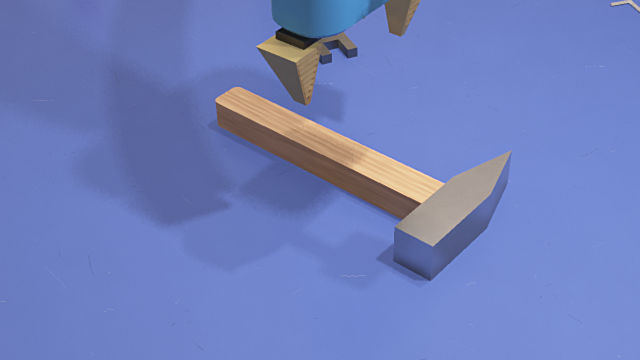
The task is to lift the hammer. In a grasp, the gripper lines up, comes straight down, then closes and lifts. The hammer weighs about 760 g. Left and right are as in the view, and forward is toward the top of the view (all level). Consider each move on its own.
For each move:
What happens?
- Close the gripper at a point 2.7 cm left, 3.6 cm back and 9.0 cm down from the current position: A finger hits the hammer on the way in.
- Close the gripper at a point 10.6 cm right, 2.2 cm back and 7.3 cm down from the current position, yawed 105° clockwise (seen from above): It swings in the fingers, since they grip too far from its center of mass.
